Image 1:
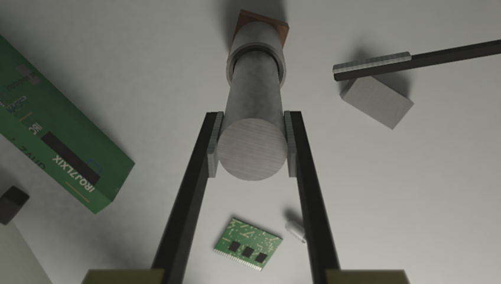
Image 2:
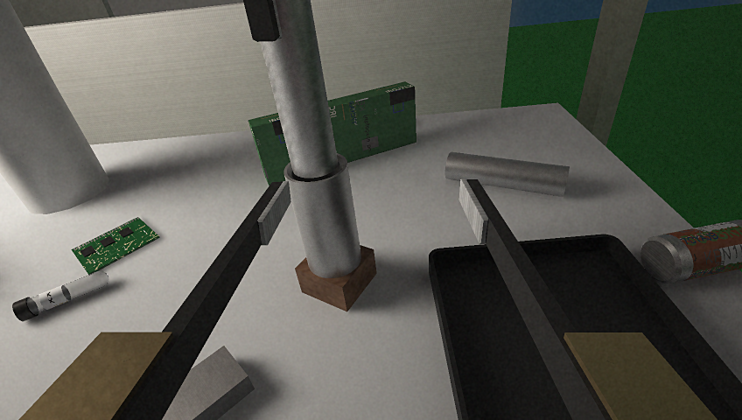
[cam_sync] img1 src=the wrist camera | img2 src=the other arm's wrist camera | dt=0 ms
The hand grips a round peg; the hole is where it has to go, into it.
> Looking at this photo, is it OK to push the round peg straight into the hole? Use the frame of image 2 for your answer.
Yes. It's lined up and straight, so guide it straight in.
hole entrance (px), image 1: x=256, y=72
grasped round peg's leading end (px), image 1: x=255, y=72
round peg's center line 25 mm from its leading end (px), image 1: x=255, y=87
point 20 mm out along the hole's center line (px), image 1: x=255, y=84
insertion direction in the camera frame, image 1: [0.03, -0.44, 0.90]
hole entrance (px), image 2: x=315, y=166
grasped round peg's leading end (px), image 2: x=315, y=166
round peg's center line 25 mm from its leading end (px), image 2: x=305, y=119
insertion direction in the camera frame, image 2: [0.10, 0.81, 0.58]
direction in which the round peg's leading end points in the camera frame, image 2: [0.10, 0.81, 0.58]
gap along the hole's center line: 0.2 mm
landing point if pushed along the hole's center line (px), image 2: x=315, y=166
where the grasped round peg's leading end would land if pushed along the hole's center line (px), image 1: x=255, y=72
